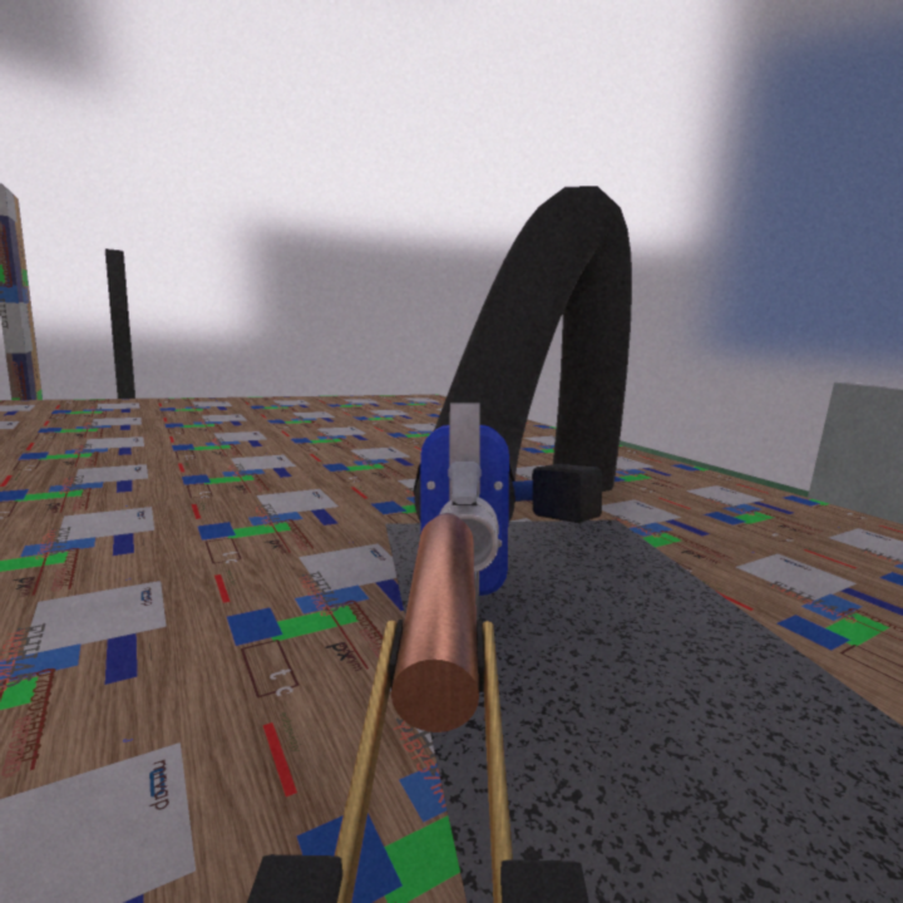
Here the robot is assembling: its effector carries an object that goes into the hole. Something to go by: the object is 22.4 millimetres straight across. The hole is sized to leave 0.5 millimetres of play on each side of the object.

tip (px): (447, 527)
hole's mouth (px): (467, 543)
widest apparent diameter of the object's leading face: 31 px
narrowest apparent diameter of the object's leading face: 29 px
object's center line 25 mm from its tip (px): (445, 553)
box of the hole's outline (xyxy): [443, 519, 492, 567]
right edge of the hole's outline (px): (492, 545)
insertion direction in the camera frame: [0.03, -0.13, 0.99]
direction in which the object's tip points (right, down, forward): [0.02, -0.27, 0.96]
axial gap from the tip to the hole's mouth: 10.0 mm
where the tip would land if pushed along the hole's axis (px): (448, 521)
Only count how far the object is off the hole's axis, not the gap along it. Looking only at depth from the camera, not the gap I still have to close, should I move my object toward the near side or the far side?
Toward the far side.
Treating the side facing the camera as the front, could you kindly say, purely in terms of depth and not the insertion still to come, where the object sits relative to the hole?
In front of it
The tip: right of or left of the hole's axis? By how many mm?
9.5 mm left
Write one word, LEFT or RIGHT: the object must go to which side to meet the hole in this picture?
RIGHT
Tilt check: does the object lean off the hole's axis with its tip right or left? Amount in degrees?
1 degree left
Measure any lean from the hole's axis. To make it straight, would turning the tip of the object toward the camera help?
No
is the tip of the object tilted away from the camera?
no
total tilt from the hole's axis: 8 degrees
